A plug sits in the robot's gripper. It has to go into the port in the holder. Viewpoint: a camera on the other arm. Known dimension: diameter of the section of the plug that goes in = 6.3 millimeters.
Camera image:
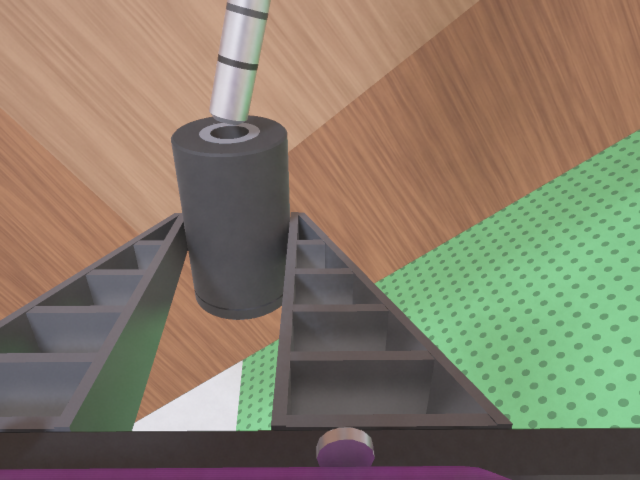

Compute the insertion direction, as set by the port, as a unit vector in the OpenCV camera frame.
[0.00, 0.85, 0.53]
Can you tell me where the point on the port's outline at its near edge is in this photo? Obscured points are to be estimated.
(230, 139)
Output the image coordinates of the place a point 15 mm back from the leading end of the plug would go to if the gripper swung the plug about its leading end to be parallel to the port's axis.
(218, 22)
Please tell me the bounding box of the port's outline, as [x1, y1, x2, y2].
[209, 125, 249, 139]
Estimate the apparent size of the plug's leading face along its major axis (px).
27 px
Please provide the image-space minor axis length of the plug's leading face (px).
6 px
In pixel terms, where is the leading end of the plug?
(227, 120)
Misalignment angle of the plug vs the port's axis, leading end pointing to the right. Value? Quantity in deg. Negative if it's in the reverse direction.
-15
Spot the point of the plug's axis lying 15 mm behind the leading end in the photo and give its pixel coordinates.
(244, 24)
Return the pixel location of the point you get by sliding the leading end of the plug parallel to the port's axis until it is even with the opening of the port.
(229, 138)
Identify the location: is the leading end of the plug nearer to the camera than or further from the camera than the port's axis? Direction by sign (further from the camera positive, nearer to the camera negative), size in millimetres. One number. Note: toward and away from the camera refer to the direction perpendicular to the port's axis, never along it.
-2.9
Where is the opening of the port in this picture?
(229, 132)
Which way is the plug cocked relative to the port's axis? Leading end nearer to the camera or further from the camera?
nearer
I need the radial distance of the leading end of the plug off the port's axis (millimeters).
2.9 mm
